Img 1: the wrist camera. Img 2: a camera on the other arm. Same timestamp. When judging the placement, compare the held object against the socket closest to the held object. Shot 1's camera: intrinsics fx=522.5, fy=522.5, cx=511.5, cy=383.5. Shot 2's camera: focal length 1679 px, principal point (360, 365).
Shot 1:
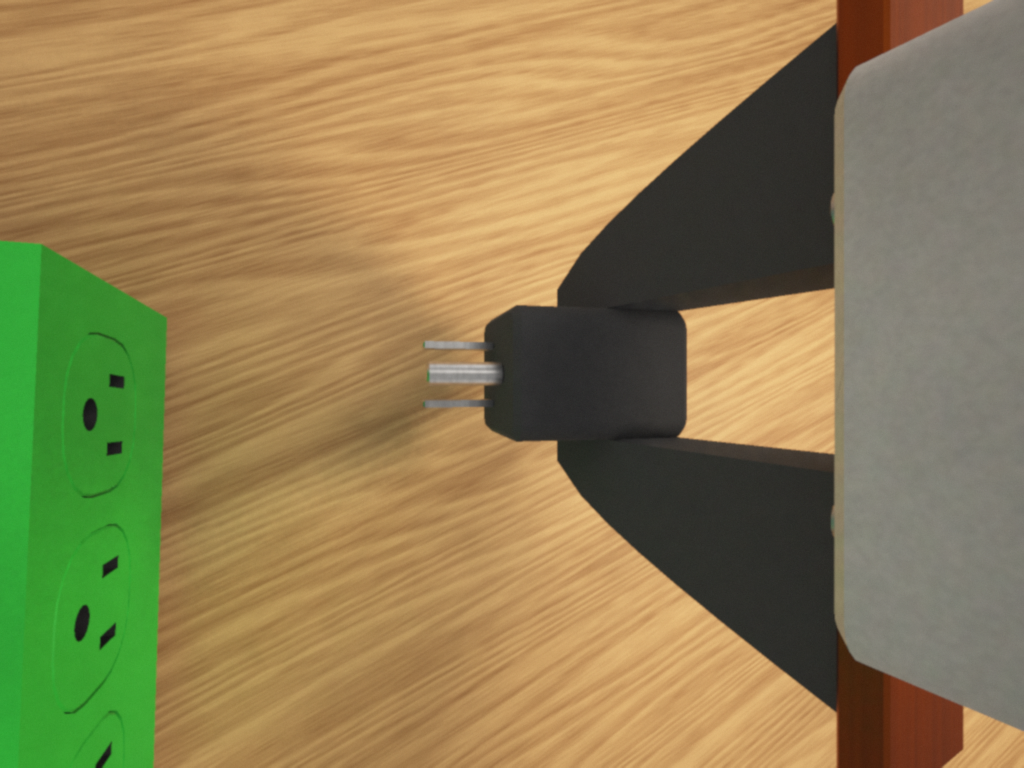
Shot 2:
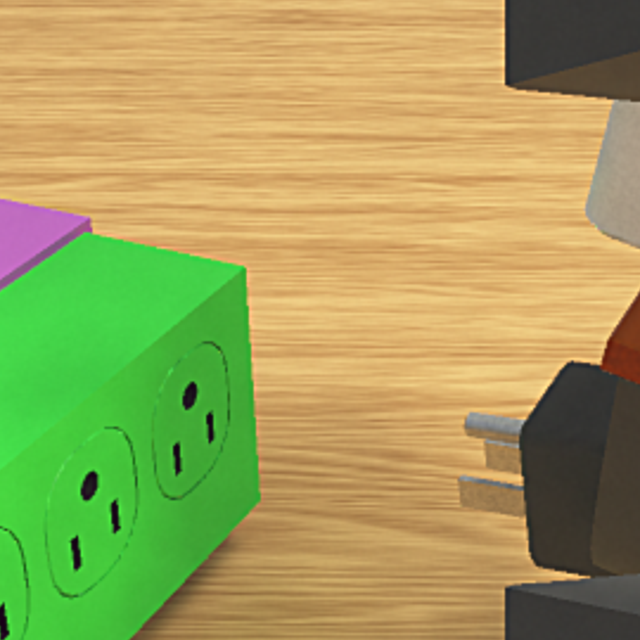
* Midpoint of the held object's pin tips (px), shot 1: (423, 374)
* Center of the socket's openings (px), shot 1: (104, 414)
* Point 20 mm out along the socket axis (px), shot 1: (228, 413)
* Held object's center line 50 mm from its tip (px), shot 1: (641, 375)
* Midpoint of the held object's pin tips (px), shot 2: (470, 449)
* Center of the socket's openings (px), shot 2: (192, 420)
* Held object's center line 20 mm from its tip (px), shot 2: (570, 466)
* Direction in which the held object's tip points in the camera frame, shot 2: [-0.89, -0.13, 0.44]
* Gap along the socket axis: 57.2 mm
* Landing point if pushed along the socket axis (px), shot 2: (211, 384)
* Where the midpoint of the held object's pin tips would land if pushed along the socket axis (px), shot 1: (96, 368)

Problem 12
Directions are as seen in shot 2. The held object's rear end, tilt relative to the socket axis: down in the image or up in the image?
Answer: Up

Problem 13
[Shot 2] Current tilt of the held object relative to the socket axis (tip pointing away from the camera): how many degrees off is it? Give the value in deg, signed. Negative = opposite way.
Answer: 3

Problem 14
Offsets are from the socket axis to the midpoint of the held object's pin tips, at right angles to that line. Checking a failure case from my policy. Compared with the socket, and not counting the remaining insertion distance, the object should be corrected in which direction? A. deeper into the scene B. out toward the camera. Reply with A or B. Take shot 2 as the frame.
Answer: B

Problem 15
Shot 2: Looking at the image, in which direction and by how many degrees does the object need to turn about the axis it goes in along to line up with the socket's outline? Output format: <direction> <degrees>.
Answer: clockwise 3

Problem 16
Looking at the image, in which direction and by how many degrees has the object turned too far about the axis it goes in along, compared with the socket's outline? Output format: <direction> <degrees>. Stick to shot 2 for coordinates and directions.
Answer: counterclockwise 3

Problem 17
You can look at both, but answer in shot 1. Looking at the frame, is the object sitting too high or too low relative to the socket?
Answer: Too high

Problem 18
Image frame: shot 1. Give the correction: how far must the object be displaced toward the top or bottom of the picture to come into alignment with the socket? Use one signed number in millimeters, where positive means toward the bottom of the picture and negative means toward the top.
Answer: +8.1 mm
